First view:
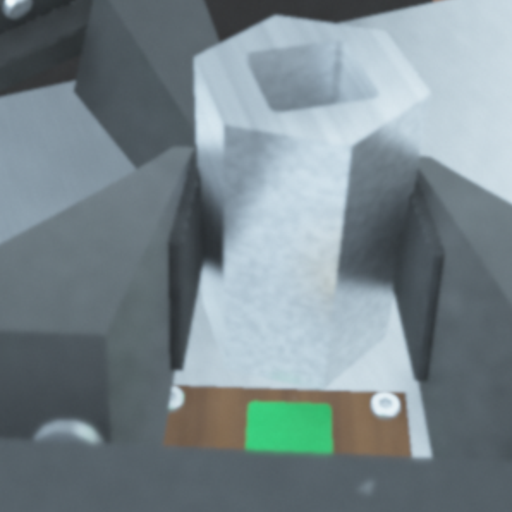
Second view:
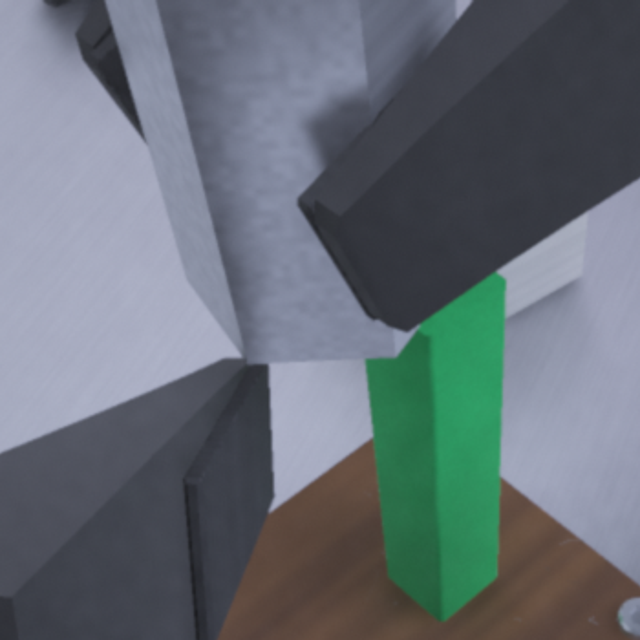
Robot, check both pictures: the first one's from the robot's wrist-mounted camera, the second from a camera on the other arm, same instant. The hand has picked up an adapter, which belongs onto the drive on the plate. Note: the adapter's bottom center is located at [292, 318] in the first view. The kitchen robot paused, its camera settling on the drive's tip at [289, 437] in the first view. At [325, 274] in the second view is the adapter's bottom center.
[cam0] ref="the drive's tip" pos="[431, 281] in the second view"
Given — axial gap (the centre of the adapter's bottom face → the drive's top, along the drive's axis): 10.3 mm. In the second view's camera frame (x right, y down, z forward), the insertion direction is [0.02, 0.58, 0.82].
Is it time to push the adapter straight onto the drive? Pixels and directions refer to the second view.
Not yet. Turn the adapter 18 degrees clockwise, as seen from its tail end. Shift the adapter 11.3 mm to the right and 9.0 mm further from the camera. Then guide it straight on.
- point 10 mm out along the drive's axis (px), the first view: [291, 397]
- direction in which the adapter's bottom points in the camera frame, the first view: [-0.01, 0.71, 0.71]
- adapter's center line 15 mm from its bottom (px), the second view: [305, 151]
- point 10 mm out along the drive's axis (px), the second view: [428, 211]
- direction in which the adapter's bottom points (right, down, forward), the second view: [0.04, 0.58, 0.81]
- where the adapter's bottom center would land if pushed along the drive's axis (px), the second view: [335, 346]
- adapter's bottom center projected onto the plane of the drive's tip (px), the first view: [290, 361]
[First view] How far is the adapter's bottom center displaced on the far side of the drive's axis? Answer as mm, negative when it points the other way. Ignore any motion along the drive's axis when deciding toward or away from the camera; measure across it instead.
14.4
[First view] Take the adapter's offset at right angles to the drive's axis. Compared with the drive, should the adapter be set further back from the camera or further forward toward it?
Further forward
